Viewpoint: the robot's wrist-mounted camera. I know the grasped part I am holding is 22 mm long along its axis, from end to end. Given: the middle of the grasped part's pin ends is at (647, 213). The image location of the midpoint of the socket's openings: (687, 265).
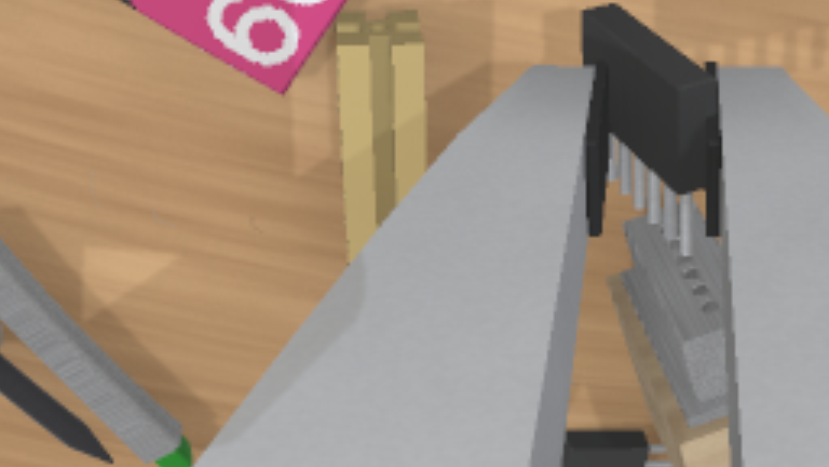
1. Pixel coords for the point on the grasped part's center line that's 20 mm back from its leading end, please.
(645, 54)

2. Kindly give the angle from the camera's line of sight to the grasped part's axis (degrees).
57 degrees

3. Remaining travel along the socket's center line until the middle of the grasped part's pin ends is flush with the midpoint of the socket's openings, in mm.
15.1 mm

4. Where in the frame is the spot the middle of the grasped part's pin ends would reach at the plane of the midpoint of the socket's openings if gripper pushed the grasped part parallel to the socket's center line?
(674, 311)

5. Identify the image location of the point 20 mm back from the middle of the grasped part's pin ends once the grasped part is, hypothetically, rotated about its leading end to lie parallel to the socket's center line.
(606, 63)

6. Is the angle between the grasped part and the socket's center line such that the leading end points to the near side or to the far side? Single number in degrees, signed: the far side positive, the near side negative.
-2

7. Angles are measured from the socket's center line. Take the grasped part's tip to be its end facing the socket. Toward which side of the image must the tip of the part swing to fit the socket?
Right

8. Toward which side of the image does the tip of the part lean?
Left

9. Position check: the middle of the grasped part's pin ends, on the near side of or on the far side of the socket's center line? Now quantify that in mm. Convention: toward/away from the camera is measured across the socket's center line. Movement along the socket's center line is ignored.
Near side, 8.0 mm

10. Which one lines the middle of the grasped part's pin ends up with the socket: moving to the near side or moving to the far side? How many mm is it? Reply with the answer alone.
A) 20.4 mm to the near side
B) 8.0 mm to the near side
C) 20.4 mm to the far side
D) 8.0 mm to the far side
D

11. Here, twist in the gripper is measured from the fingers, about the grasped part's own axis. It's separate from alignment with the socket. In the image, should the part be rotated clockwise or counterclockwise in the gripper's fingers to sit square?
clockwise

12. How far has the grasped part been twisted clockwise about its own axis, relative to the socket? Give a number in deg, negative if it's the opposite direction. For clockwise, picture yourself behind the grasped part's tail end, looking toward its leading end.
-13

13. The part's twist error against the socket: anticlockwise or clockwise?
The twist error is anticlockwise.

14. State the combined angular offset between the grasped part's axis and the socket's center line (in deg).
12 degrees
